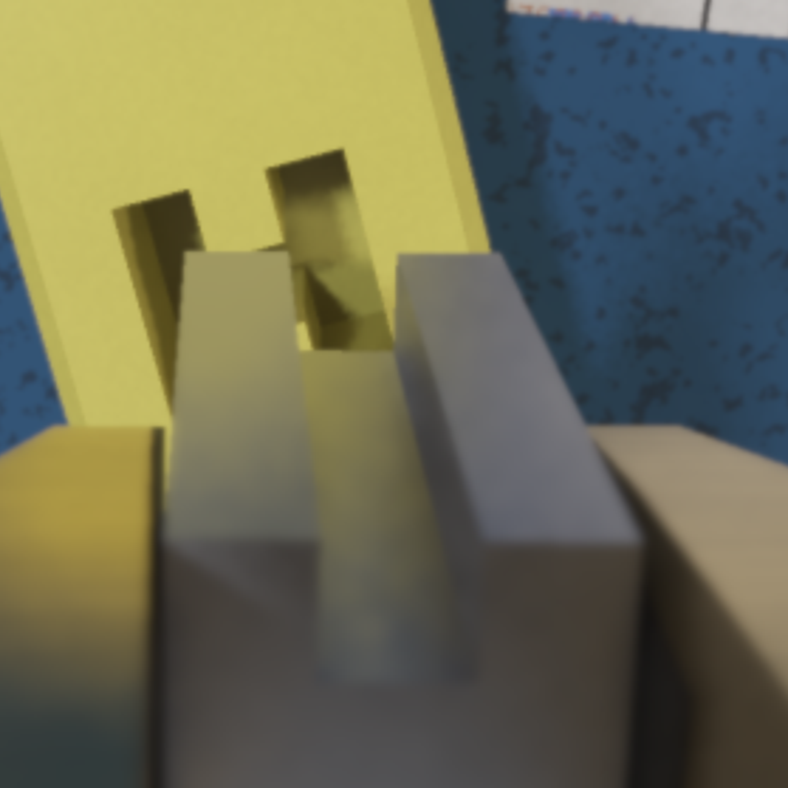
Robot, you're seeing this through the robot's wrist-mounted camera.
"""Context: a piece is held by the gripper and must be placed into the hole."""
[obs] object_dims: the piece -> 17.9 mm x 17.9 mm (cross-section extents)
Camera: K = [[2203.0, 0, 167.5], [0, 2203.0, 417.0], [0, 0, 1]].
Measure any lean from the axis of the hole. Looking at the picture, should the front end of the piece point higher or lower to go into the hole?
lower
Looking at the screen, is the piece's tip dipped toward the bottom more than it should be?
No
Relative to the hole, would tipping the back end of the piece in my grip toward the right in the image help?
No
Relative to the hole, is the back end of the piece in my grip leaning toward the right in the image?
Yes
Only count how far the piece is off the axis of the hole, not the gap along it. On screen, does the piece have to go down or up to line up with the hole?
Down
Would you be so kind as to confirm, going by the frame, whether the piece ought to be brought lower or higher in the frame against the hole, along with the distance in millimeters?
Lower, 3.1 mm
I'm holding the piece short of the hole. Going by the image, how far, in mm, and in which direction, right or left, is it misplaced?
5.2 mm, right
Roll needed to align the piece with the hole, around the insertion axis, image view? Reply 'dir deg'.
ccw 16
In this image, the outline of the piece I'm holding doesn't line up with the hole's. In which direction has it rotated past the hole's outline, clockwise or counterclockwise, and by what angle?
Clockwise, 16°.
